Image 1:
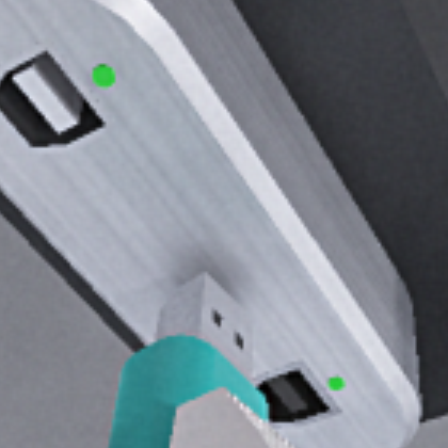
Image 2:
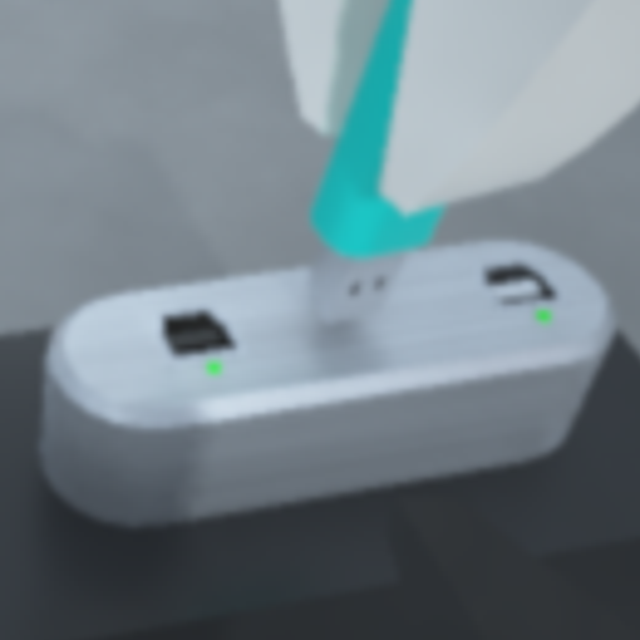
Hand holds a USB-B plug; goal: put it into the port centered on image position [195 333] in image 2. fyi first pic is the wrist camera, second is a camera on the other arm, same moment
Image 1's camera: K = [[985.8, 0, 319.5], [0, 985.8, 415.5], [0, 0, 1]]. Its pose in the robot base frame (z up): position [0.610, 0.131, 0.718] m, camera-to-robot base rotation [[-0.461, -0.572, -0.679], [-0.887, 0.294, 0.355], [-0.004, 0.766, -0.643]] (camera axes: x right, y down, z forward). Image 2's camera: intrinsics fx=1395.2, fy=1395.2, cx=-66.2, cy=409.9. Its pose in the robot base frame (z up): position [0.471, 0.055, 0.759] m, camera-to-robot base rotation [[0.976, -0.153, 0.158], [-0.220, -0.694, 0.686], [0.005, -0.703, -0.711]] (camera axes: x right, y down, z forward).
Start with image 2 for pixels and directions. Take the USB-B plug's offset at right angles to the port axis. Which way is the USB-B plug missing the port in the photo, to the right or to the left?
It's missing it to the right.
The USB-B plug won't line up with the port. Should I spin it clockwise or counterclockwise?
Spin it 7° clockwise.
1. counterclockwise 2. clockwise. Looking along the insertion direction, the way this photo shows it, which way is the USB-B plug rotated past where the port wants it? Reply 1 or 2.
1
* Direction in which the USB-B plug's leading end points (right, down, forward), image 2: [-0.09, 0.66, 0.74]
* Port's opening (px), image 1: (286,399)
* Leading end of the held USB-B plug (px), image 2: (338,299)
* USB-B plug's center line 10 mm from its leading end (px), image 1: (197,375)
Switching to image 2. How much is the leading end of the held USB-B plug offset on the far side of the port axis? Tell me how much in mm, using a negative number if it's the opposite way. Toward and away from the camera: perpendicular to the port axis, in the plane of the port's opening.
+9.2
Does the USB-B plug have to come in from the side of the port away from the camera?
Yes
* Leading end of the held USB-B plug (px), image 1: (203,311)
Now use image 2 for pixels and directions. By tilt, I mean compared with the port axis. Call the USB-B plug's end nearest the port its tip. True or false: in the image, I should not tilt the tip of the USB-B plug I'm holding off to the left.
True
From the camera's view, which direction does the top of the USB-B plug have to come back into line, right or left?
Left
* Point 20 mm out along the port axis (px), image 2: (218,205)
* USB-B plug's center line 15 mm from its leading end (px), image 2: (376,209)
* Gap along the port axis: 2.4 mm
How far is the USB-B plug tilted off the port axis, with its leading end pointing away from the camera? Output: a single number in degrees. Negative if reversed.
+1
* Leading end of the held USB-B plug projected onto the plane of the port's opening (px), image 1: (204,295)
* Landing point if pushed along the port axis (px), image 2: (334,314)
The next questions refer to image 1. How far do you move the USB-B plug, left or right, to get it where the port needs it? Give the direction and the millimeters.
10.0 mm right
